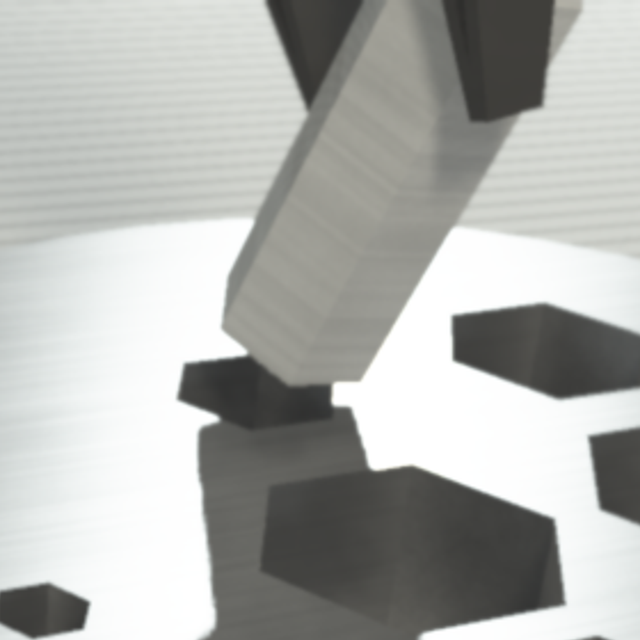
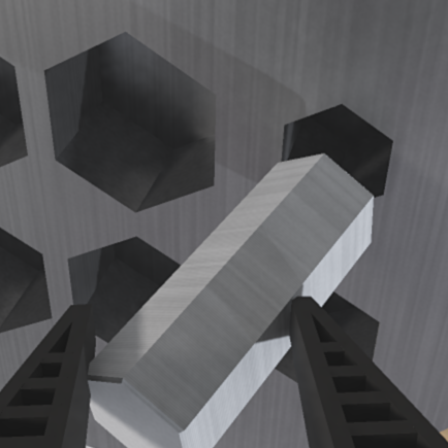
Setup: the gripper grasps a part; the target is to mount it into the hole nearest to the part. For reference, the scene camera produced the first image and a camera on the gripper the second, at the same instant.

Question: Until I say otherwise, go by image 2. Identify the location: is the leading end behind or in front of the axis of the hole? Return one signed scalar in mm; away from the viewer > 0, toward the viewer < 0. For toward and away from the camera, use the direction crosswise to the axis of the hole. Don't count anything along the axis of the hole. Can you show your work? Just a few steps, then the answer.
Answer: Image 2: leading end at (325, 200), hole at (334, 160)
Image 1: leading end at (291, 332), hole at (256, 389)
Let g be the gap along the axis, d the offset away from image 2's camera, and s the offset to the right in image 2
s ≈ 0.8 mm
In image 2 it looks 9.2 mm out along the axis: 0.51 g + 0.86 d = 9.2
In image 1 it looks 9.4 mm out along the axis: 0.9 g + 0.16 d + 0.41 s = 9.4
Solving: g = 9.1 mm, d = 5.3 mm
Final answer: 5.3

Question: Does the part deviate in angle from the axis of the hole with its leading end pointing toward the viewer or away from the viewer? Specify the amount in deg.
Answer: Toward, 13°

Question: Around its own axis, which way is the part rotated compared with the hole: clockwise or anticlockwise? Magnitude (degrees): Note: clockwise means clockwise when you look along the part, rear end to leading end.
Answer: Anticlockwise, 3°

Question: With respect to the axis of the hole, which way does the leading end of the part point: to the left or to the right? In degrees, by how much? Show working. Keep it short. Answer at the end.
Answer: Leading end at (325, 200)
50 mm back along its center line: (198, 349)
If it were straight, that would be at (281, 346)
The difference has a component of 80.2 px to the left
At about 5.28 px/mm, that's 80.2 / 5.28 = 15.2 mm
Its rear end leans asin(15.2 / 50) = 18° that way, so its leading end points to the right
Final answer: Right, 18°

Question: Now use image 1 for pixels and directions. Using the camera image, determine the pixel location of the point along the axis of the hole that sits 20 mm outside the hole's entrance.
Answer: (268, 271)

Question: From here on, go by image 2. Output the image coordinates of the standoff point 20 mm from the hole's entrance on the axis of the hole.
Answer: (320, 207)

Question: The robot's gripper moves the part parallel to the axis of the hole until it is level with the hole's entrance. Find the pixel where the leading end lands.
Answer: (332, 179)

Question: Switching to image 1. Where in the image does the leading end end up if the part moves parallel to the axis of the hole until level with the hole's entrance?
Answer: (285, 385)
